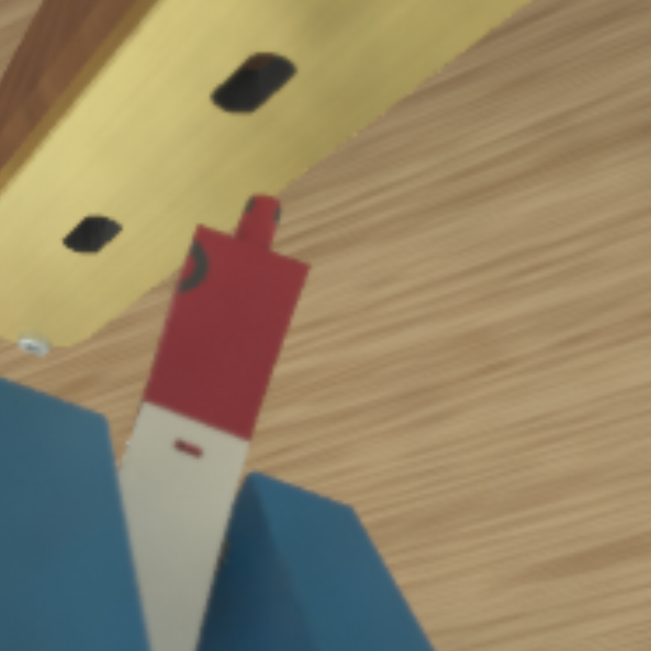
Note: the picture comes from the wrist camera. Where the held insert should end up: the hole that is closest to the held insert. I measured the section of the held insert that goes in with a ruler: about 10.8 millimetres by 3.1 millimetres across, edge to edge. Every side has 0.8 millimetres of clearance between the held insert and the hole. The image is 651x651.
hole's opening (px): (252,84)
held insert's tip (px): (256,223)
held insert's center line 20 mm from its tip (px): (187,435)
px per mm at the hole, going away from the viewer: 5.7
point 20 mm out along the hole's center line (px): (206,287)
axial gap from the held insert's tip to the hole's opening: 1.21 cm
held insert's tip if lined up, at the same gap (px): (225,202)
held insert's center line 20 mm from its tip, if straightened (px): (208,449)
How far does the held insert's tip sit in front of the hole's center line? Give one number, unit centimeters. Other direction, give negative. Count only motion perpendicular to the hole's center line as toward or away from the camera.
-0.27
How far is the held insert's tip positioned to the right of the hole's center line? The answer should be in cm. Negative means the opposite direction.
0.30
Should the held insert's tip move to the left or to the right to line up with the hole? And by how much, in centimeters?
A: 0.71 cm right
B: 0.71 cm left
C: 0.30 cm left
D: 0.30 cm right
C
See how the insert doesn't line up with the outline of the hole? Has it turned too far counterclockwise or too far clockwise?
counterclockwise
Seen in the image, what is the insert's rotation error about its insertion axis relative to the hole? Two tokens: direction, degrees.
anticlockwise 15
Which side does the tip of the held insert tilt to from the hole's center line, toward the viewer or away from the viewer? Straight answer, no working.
away
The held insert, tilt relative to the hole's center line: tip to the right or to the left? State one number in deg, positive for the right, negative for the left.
5
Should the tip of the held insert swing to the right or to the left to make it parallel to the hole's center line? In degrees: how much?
5 degrees left
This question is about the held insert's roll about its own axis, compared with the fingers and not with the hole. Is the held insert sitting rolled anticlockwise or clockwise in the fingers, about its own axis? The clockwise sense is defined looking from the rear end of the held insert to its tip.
anticlockwise
